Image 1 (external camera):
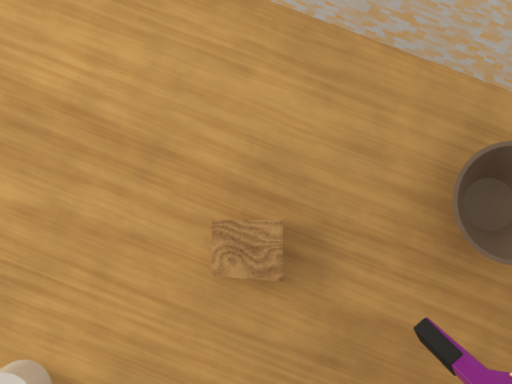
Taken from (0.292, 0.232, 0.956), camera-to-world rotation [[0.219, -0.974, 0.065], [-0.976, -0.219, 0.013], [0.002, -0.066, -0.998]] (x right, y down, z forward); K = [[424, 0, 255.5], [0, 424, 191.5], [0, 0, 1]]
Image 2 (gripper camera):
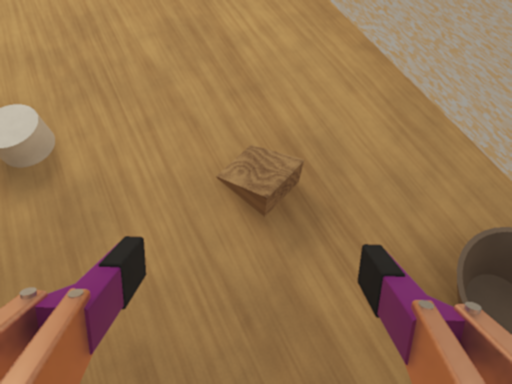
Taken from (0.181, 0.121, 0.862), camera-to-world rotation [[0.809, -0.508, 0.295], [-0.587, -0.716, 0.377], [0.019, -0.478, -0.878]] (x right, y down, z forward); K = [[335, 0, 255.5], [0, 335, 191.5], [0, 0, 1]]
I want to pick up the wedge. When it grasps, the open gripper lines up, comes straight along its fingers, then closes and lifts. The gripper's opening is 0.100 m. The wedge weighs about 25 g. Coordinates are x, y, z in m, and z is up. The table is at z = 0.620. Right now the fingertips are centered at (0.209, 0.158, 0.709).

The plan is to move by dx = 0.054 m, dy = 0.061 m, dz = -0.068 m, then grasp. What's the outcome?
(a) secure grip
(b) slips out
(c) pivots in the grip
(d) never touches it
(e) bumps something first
b
